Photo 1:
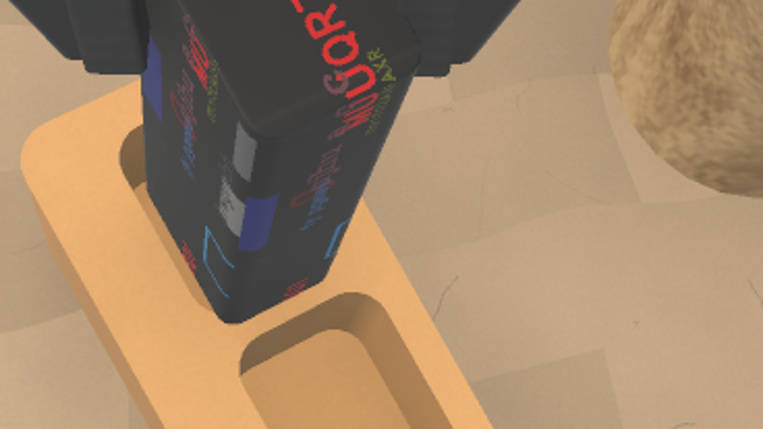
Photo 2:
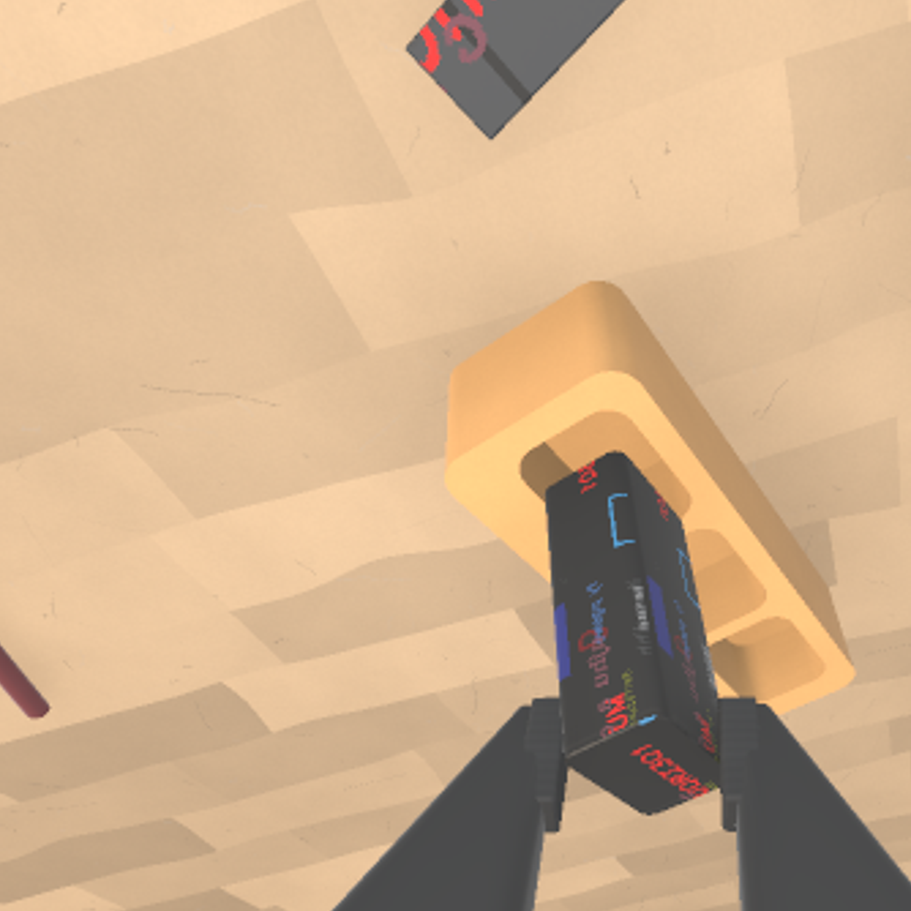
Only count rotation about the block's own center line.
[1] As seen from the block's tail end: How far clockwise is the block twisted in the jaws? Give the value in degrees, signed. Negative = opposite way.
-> -30
